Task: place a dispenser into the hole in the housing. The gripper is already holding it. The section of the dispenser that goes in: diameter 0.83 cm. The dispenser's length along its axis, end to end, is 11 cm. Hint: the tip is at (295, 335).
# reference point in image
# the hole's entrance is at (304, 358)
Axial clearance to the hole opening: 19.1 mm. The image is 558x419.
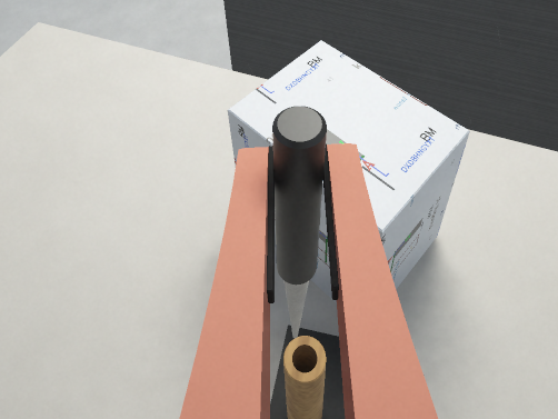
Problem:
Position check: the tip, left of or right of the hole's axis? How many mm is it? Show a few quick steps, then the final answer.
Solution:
Tip at (295, 335), hole at (304, 358)
Gap along the axis ≈ 19.1 mm
Pushed straight in, it lands at (295, 356)
Its miss has a component of 8.9 px left
Scale that way ≈ 2.81 px/mm
Offset = 8.9 / 2.81 = 3.2 mm
So: 3.2 mm left
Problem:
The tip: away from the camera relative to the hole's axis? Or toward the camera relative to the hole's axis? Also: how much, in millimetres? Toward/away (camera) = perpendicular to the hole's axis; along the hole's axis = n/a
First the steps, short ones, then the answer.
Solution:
Tip at (295, 335), hole at (304, 358)
Gap along the axis ≈ 19.1 mm
Pushed straight in, it lands at (295, 356)
Its miss has a component of 2.4 px away from the camera
Scale that way ≈ 3.14 px/mm
Offset = 2.4 / 3.14 = 0.8 mm
So: 0.8 mm away
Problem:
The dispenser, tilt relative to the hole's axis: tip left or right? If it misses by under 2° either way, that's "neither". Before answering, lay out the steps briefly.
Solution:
Tip at (295, 335)
50 mm back along its center line: (296, 264)
If it were straight, that would be at (293, 264)
The difference has a component of 3.6 px right
At about 3.65 px/mm, that's 3.6 / 3.65 = 1.0 mm
Its top leans asin(1.0 / 50) = 1° that way, so its tip points left
So: neither
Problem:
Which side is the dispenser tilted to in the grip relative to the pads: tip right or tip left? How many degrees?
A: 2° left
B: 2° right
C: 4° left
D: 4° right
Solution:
A
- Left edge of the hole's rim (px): (292, 358)
